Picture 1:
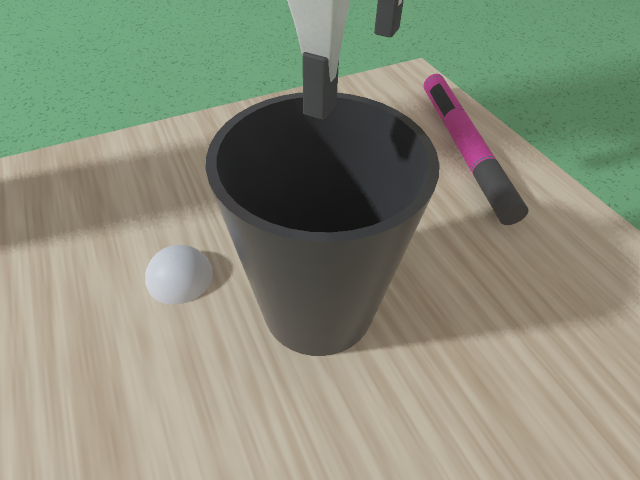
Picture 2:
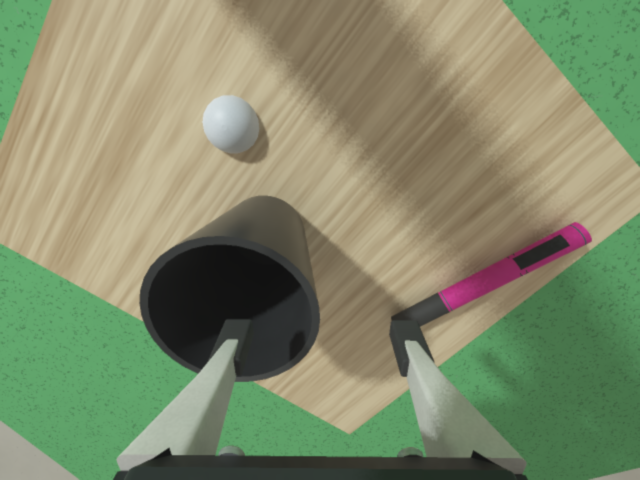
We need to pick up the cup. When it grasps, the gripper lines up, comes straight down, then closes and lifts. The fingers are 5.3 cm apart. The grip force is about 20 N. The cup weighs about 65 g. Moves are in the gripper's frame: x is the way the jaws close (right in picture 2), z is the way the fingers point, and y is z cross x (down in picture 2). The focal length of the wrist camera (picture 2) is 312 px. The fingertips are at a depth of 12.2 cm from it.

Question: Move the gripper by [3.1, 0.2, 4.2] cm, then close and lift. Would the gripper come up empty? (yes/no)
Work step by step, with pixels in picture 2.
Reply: Open fingertips: [331, 275] and [434, 275]
Their height above the table: 6.2 cm
Way in: a finger hits the cup at [310, 305].
Answer: yes

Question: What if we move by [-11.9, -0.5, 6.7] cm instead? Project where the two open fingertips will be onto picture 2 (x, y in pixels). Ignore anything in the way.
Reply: [72, 241] and [162, 242]

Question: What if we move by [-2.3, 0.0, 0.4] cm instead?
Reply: [197, 320] and [329, 321]
